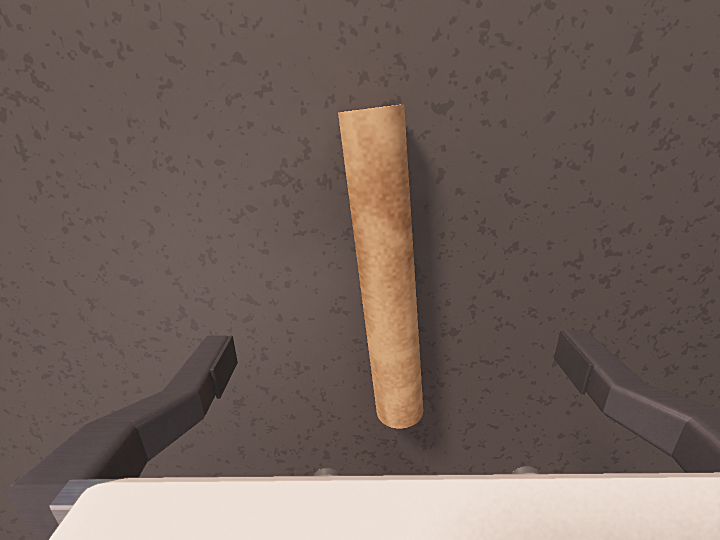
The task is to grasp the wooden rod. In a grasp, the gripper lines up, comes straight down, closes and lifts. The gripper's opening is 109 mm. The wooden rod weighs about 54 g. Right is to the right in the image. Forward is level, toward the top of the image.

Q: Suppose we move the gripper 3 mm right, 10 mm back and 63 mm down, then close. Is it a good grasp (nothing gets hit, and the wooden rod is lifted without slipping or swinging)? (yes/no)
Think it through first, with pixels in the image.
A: Open fingertips: [281, 291] and [497, 287]
Their height above the table: 8 mm
Way in: clear.
The fingers overlap it by 18 mm from their tips.
Width at the pads: 27 mm
Once gripped, the pads press on it about 5° from head-on.
Weight: about 54 g
Center of mass: [387, 285], 5 mm horizontally from the middle of where it's gripped
The pads can hold that.
Answer: yes

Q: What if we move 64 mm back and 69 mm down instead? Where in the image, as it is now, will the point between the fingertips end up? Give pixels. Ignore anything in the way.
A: [381, 367]

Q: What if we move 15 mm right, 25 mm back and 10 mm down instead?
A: [428, 385]

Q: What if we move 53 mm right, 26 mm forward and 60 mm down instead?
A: [501, 222]

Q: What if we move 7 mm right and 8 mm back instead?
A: [414, 366]

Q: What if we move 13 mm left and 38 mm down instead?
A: [357, 295]

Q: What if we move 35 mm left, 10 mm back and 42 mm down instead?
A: [308, 309]

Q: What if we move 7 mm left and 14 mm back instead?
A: [374, 378]

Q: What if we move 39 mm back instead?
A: [391, 432]
